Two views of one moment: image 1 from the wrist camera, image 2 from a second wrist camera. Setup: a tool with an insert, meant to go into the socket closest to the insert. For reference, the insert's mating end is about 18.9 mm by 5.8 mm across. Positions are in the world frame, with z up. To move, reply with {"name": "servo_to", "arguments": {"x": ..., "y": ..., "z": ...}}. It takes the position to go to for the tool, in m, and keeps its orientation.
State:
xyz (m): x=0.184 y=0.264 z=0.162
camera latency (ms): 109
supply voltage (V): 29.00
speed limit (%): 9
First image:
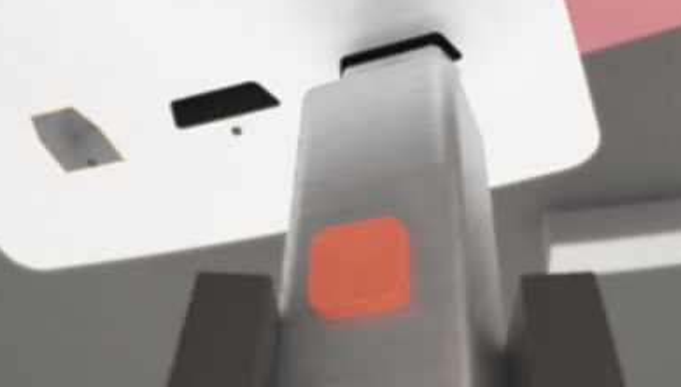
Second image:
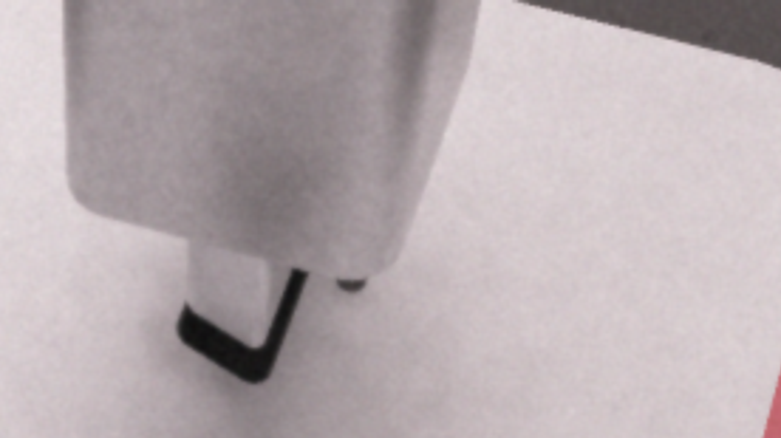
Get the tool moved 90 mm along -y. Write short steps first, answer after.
Now at x=0.184 y=0.264 z=0.162
Move by x=0.000 y=-0.090 z=0.000
x: 0.184 + 0.000 = 0.184
y: 0.264 - 0.090 = 0.174
z: 0.162 + 0.000 = 0.162
=> {"name": "servo_to", "arguments": {"x": 0.184, "y": 0.174, "z": 0.162}}
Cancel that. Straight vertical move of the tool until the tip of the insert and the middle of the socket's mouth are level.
{"name": "servo_to", "arguments": {"x": 0.184, "y": 0.264, "z": 0.160}}
